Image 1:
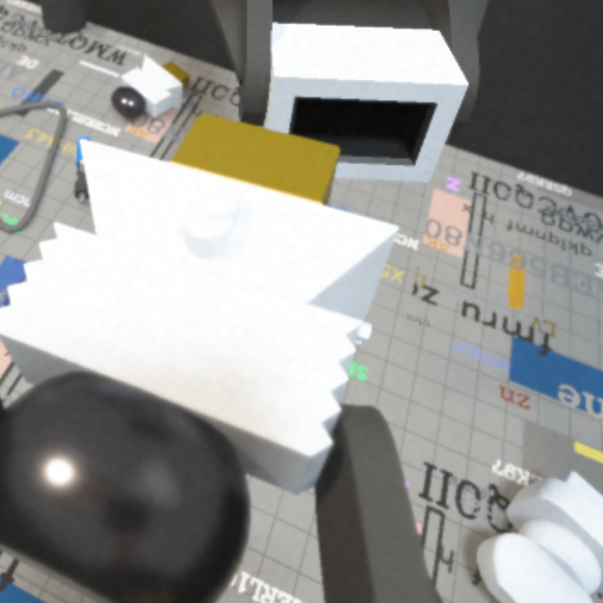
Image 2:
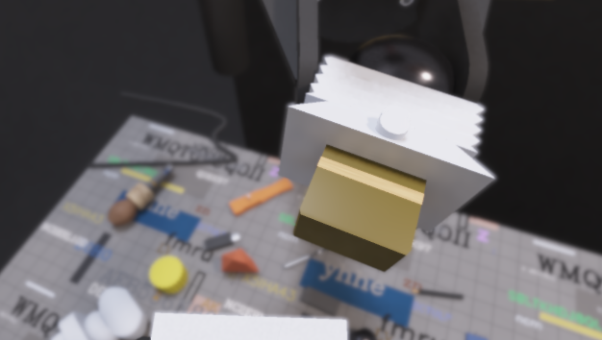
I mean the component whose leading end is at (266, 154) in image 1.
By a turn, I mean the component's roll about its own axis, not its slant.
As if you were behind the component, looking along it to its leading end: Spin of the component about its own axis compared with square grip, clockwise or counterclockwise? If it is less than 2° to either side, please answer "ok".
counterclockwise
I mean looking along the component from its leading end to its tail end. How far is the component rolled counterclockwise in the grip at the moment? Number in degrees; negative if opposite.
-3.5
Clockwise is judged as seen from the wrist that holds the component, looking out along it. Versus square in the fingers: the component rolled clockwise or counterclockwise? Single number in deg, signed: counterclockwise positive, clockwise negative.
3.5
